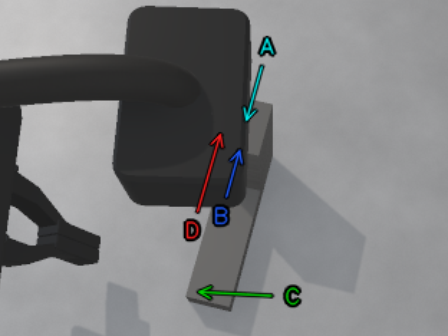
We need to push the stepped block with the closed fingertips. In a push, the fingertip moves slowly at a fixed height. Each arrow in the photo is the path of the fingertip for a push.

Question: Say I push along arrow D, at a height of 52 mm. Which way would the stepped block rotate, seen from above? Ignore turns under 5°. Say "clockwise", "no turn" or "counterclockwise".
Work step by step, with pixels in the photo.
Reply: The push goes from (197, 211) to (220, 134).
In the photo, it goes mostly up.
The center of mass is at (237, 186). Projected to the push's height, it's at (234, 165).
The push's line passes left of the center of mass.
Pushing up, left of the center of mass, turns it clockwise.
Answer: clockwise
